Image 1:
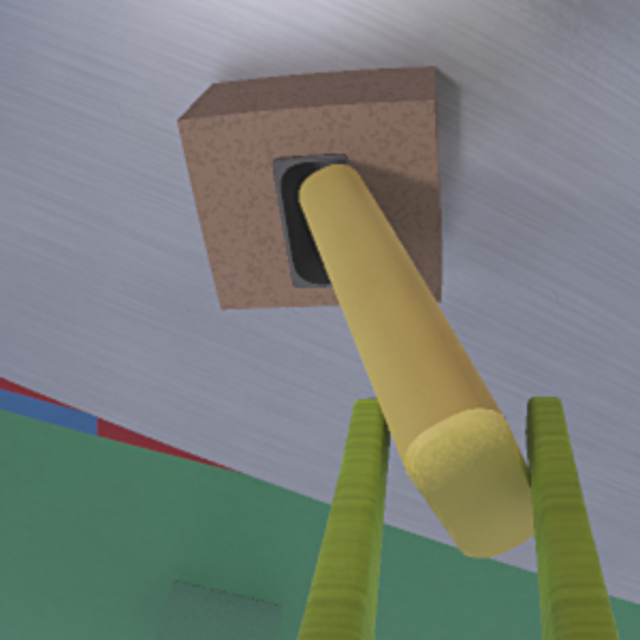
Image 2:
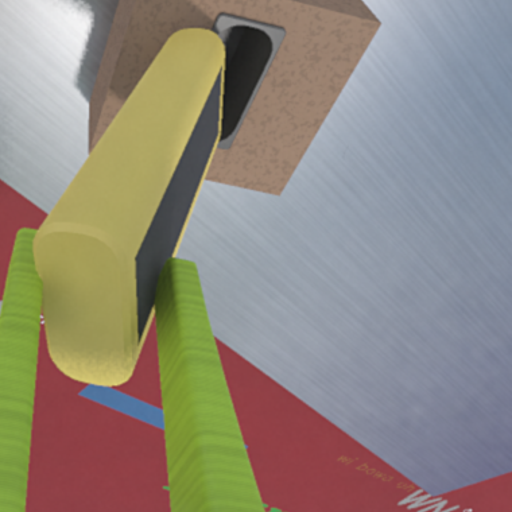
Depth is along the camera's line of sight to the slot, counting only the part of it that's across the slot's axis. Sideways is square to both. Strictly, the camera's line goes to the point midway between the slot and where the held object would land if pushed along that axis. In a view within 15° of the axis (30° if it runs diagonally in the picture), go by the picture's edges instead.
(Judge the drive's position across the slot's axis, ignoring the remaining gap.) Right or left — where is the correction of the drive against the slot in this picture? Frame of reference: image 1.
Left
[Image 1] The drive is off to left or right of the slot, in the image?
Right
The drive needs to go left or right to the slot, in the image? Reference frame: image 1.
Left
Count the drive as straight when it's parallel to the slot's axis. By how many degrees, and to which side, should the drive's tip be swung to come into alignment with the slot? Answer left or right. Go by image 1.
17 degrees, right
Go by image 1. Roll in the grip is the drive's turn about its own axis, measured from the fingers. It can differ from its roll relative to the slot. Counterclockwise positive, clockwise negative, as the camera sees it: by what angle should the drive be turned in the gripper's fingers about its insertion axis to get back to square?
-20°
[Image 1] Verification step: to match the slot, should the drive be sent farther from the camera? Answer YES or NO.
YES
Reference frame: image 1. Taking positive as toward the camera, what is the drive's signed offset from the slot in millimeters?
+5 mm
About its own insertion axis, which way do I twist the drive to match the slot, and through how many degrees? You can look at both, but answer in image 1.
Clockwise, through 20 degrees.
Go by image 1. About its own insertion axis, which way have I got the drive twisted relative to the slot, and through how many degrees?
Counterclockwise, through 20 degrees.
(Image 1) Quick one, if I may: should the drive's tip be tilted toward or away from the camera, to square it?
Toward
